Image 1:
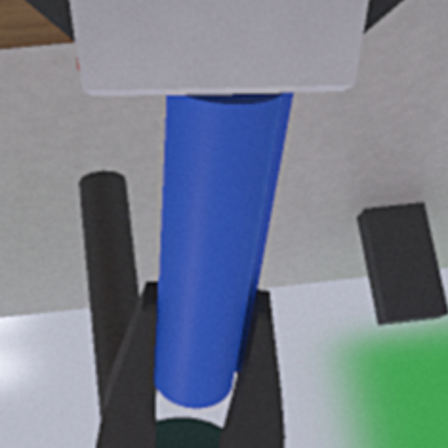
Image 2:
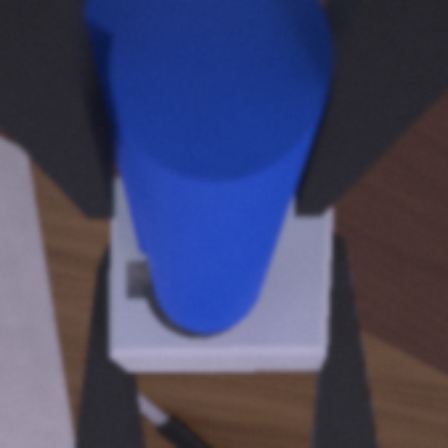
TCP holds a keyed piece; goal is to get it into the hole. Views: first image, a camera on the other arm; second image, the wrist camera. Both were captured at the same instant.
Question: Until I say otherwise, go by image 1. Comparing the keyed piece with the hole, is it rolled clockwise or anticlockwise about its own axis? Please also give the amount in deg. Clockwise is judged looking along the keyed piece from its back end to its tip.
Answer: 30.5 deg clockwise
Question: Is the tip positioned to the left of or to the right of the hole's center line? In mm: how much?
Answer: 2.1 mm left
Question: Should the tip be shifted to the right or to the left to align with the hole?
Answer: right
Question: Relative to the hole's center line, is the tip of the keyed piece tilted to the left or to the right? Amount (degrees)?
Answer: 5.3 deg right
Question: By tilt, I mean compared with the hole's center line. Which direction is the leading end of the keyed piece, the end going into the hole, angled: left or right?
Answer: right
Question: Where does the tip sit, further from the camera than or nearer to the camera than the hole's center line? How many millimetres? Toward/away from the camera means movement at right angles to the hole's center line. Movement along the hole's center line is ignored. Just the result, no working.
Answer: 0.5 mm nearer
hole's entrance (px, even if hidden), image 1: [234, 69]
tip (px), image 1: [224, 84]
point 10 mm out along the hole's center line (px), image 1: [233, 115]
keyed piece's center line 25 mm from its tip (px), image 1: [214, 187]
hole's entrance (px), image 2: [200, 278]
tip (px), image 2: [208, 276]
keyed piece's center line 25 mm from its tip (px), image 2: [210, 244]
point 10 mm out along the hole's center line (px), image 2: [196, 266]
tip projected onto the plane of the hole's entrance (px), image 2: [209, 279]
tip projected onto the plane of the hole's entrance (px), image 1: [225, 70]
